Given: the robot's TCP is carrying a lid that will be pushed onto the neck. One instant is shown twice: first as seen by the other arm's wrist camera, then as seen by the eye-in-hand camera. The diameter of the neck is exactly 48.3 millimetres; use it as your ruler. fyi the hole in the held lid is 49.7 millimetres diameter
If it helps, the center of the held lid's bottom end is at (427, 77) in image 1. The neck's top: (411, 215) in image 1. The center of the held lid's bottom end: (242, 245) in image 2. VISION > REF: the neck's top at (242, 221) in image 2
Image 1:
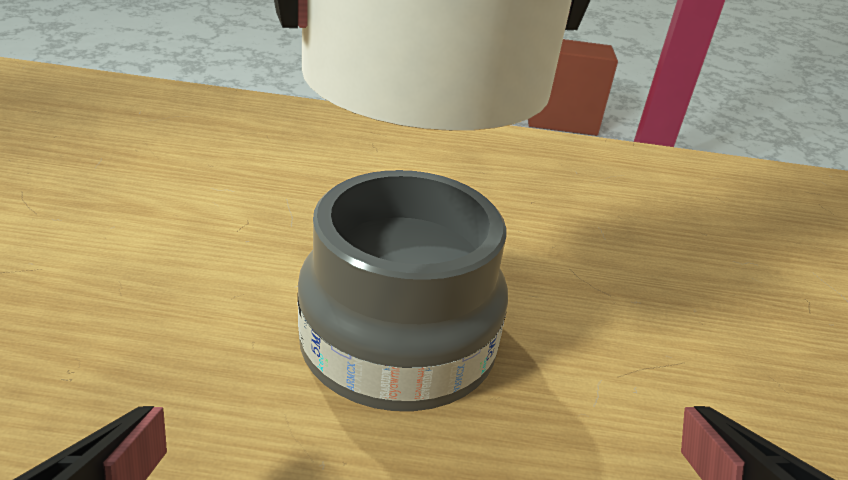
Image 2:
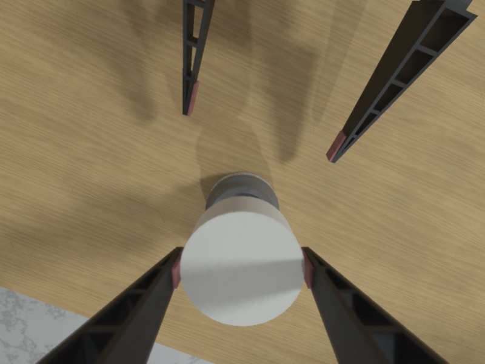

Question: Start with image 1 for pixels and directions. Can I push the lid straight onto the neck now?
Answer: Yes. It's lined up and straight, so guide it straight on.

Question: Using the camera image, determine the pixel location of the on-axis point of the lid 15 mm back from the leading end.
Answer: (434, 6)

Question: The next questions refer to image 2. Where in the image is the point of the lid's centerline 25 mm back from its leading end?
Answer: (242, 270)

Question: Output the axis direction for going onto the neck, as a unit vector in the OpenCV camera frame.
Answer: [-0.01, -0.19, 0.98]

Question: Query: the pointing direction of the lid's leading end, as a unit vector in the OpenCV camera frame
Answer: [0.00, -0.19, 0.98]

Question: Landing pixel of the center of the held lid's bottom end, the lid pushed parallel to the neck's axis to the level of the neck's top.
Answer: (242, 221)

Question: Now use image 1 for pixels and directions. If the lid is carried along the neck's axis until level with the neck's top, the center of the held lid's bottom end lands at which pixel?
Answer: (412, 215)
